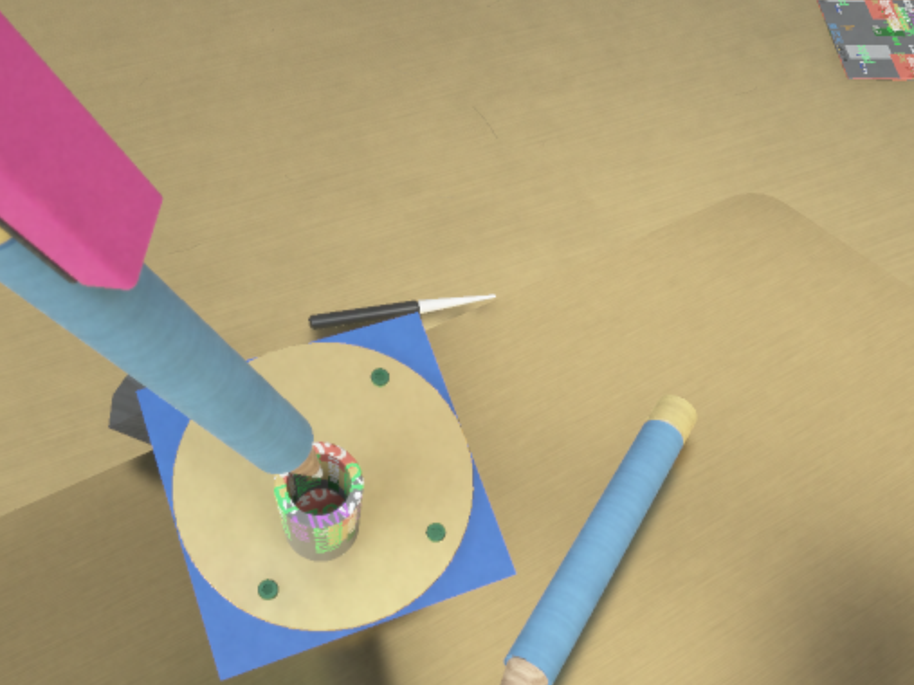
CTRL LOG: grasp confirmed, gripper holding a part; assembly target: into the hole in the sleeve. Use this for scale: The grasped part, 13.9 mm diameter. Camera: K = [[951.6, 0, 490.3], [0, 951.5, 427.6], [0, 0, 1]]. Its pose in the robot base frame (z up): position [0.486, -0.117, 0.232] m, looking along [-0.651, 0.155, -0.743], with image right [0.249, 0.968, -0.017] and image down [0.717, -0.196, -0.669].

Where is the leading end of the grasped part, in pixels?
(319, 474)
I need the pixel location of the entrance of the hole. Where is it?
(318, 483)
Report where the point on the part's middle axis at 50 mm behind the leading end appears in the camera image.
(231, 400)
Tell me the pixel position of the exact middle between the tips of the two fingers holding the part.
(36, 230)
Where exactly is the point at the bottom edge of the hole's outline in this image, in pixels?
(317, 515)
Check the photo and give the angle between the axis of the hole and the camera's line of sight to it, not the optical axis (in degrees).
14°
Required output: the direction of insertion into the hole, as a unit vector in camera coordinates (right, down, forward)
[-0.15, 0.30, 0.94]
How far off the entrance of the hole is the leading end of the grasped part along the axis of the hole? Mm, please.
Can't tell exactly when looking along the axis: roughly 0 to 9 mm. A look from the side would help.
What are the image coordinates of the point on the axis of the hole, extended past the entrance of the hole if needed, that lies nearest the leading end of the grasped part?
(318, 480)
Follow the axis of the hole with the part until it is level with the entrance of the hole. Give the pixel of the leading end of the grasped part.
(320, 478)
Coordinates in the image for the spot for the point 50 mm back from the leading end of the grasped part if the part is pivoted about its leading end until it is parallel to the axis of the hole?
(315, 404)
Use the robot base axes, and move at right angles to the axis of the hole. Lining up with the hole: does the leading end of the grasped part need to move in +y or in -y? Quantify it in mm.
-y, 1 mm
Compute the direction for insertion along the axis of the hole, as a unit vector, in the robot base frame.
[-0.44, -0.06, -0.90]
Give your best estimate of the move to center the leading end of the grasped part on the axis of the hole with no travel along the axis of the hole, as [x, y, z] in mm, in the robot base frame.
[1.2, -0.5, -0.5]
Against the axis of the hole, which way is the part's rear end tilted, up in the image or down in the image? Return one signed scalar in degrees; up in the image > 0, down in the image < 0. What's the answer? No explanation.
+1
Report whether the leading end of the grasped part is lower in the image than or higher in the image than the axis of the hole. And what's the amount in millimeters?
Higher, 1 mm
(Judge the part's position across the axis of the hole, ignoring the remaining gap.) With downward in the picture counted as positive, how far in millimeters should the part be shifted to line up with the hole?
+1 mm
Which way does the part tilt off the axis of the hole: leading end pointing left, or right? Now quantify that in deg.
Right, 18°
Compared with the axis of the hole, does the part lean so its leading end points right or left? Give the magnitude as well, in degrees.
Right, 18°
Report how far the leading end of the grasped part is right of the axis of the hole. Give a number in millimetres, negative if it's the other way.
0
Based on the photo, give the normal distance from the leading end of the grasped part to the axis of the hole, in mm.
1 mm
